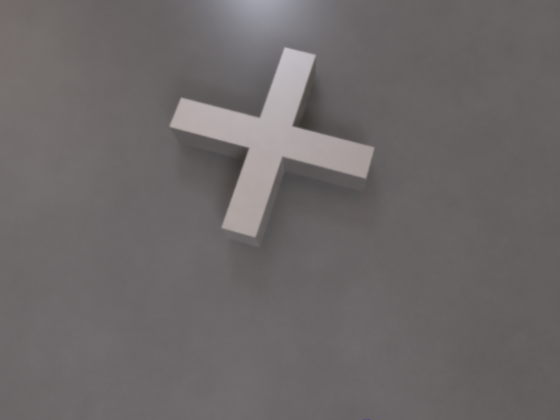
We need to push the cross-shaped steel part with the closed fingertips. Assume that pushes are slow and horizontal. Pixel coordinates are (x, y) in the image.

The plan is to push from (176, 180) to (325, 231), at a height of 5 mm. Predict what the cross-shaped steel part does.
It slides, and turns counterclockwise by about 45° (seen from above).
